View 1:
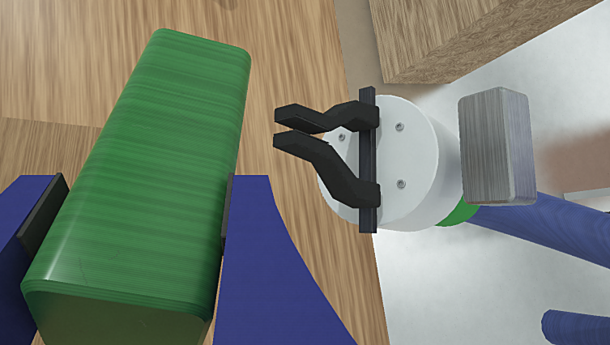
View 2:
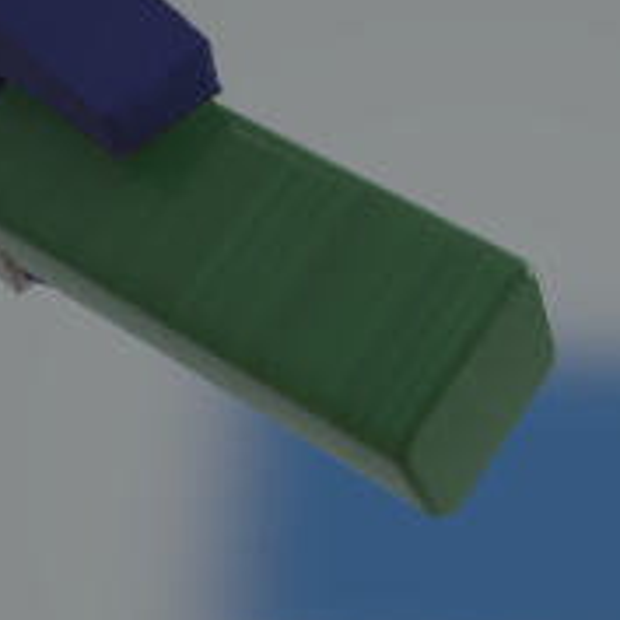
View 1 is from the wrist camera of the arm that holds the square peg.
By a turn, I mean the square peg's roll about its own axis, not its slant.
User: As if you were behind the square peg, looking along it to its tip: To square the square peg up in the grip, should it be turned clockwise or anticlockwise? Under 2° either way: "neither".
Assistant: anticlockwise
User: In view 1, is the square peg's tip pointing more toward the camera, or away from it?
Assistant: away
